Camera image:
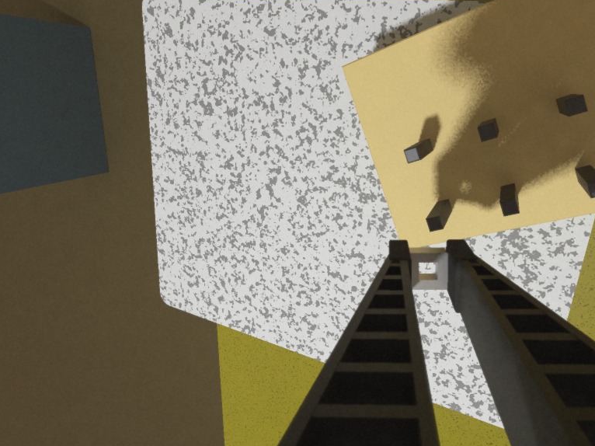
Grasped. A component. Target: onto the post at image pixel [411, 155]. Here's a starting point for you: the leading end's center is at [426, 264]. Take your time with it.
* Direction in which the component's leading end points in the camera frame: [0.04, -0.14, 0.99]
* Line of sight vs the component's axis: 22°
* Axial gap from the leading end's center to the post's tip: 22.1 mm
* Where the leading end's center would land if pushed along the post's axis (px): [436, 244]
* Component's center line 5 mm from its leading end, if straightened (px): [423, 270]
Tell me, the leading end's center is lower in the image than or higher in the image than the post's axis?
Lower
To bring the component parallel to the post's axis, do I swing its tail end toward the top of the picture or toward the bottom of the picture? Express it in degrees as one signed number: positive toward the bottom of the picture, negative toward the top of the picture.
+5
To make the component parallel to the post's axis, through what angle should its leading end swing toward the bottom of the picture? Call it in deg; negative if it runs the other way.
-5
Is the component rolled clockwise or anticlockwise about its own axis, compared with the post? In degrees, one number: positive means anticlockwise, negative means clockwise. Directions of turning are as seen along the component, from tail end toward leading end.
-18
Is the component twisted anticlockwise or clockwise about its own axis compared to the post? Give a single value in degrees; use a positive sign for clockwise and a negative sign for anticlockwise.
+18
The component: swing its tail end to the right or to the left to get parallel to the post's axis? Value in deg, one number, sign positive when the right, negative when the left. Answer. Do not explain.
-18
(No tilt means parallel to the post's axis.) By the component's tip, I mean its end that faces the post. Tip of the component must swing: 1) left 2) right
2
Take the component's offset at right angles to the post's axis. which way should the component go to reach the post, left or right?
left
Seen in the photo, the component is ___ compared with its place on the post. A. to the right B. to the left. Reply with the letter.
A
